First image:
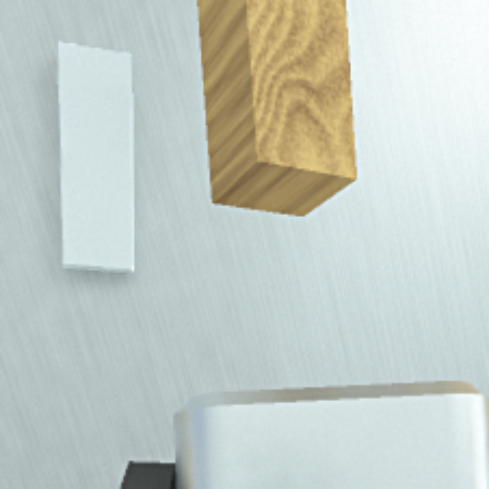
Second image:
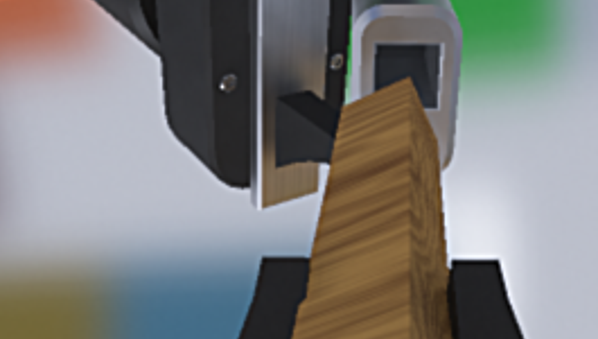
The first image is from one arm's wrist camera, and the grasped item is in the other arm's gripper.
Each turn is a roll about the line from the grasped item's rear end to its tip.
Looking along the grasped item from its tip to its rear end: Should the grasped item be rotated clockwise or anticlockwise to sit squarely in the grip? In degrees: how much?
Anticlockwise, 26 degrees

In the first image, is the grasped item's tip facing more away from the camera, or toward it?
Toward

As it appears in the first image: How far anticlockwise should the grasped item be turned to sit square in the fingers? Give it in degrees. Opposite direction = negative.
26

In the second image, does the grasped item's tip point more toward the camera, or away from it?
Away

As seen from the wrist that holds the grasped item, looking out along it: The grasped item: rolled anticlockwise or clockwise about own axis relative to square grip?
Anticlockwise

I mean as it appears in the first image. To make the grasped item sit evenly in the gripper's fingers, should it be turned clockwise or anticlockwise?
Anticlockwise
